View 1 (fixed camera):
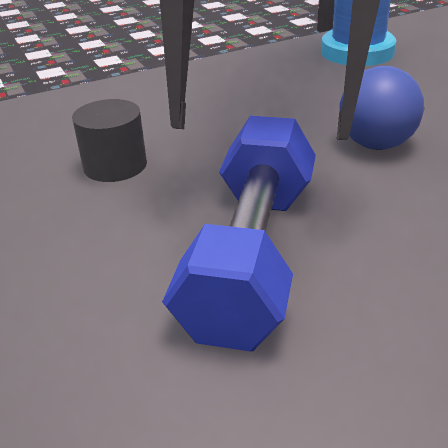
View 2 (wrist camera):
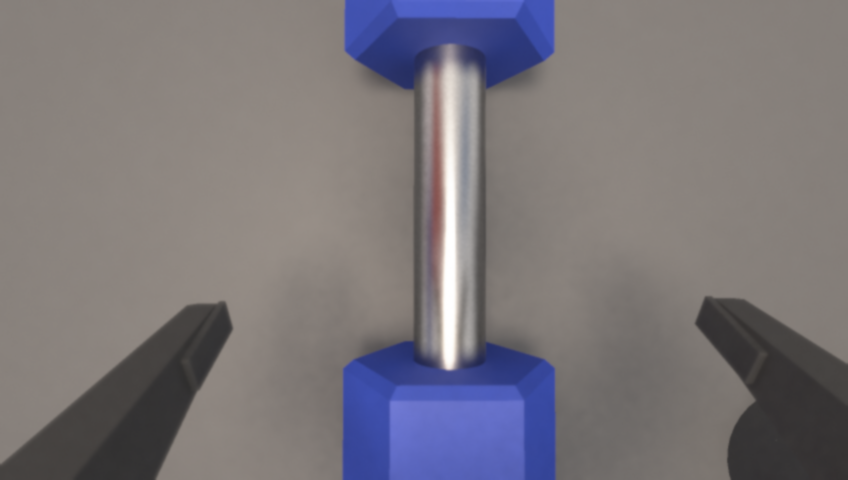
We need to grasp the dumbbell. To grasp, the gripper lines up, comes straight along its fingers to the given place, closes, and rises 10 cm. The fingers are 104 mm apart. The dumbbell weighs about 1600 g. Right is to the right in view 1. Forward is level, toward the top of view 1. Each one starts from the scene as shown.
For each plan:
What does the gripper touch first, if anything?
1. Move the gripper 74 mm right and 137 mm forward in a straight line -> Nothing
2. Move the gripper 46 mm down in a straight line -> Nothing
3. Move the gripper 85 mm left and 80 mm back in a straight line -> Nothing
